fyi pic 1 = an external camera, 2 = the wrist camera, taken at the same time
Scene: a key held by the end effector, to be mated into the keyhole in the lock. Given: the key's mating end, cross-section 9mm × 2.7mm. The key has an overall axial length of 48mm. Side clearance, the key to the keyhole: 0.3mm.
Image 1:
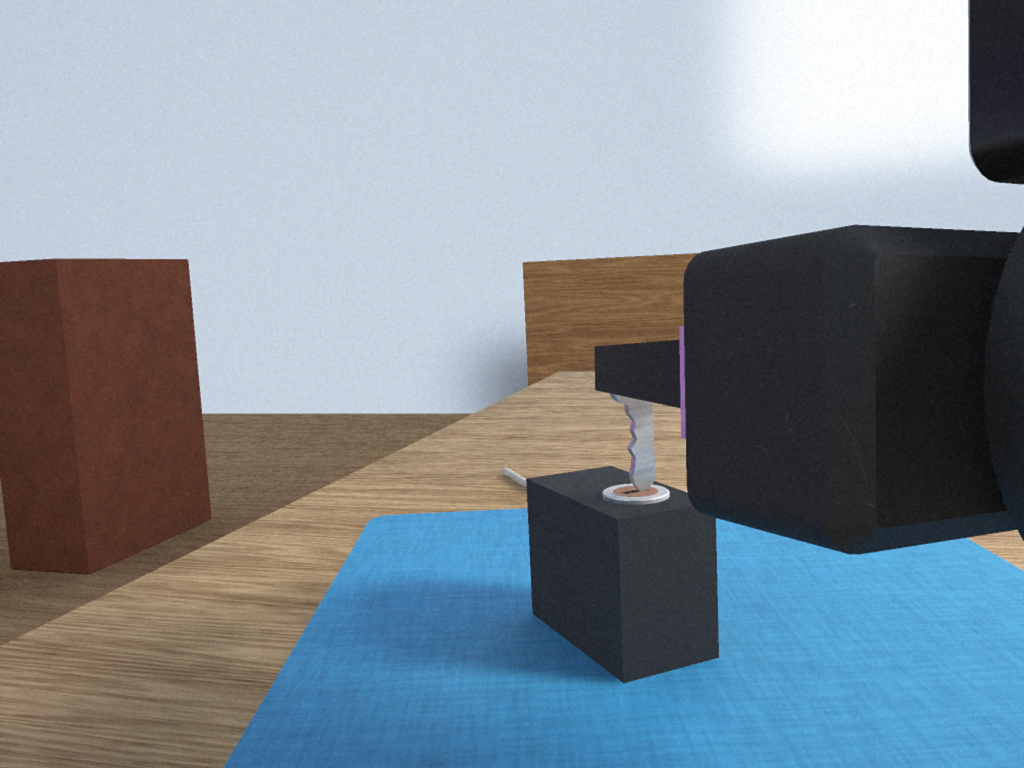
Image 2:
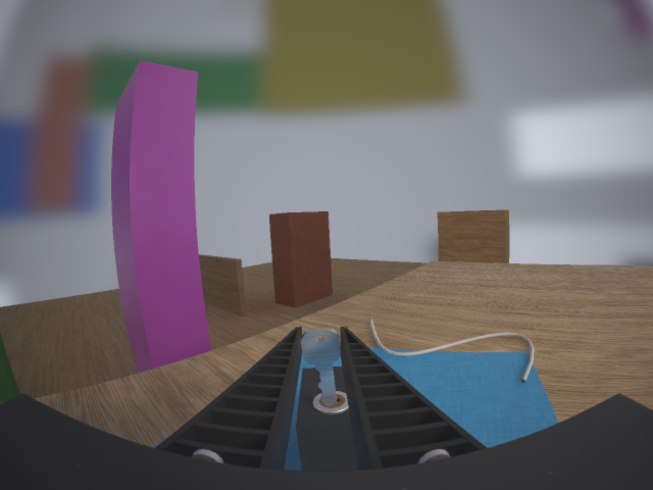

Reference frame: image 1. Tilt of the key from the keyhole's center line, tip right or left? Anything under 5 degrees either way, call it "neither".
neither
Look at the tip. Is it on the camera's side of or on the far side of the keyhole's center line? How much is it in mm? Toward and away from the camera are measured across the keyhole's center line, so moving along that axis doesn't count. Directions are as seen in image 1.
Camera's side, 6.9 mm
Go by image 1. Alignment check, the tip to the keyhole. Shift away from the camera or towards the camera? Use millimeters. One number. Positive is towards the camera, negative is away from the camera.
-6.9
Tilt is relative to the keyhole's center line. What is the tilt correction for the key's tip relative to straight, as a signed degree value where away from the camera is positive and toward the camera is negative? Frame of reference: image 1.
-5°
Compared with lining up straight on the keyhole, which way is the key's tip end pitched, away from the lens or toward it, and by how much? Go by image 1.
Away from the lens, 5°
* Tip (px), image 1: x=641, y=489
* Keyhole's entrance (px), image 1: x=635, y=491
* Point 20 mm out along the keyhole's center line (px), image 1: x=633, y=431
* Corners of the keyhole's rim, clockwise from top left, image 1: x=620, y=492, x=645, y=488, x=650, y=490, x=625, y=494
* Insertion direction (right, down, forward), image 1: [0.05, 0.99, 0.12]
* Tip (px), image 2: x=329, y=404
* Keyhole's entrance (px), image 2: x=332, y=400
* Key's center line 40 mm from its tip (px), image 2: x=320, y=343
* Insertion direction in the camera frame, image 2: [0.06, 1.00, 0.06]
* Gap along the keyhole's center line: 2.1 mm
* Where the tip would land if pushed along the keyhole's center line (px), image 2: x=329, y=407
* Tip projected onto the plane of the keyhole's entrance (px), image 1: x=642, y=496
